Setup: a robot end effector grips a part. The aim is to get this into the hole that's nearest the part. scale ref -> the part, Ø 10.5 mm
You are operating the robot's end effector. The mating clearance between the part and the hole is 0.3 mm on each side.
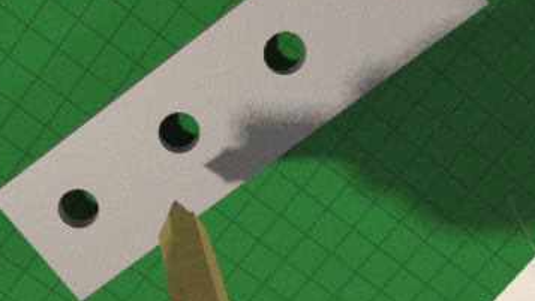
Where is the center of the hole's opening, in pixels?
[179, 132]
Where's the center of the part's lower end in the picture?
[175, 203]
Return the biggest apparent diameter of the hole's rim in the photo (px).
42
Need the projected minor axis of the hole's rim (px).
41
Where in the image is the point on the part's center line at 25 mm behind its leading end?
[183, 238]
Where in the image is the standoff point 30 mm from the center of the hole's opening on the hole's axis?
[181, 160]
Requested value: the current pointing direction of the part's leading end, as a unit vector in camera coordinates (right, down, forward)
[-0.09, -0.36, 0.93]
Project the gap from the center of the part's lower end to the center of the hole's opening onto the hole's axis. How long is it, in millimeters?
Unclear from nearly end-on: about 23 to 50 mm. A side view would help.
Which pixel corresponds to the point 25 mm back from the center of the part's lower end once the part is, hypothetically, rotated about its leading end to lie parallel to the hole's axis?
[176, 236]
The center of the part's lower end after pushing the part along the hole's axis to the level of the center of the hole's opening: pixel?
[173, 169]
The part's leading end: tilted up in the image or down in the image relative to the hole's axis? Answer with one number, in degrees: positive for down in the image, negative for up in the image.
-1.2
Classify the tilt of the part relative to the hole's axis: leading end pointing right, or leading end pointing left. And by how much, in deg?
3.5° left
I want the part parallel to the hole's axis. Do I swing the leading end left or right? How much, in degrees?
3.5° right
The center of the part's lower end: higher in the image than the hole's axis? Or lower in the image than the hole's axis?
Lower
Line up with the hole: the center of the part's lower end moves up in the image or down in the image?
Up
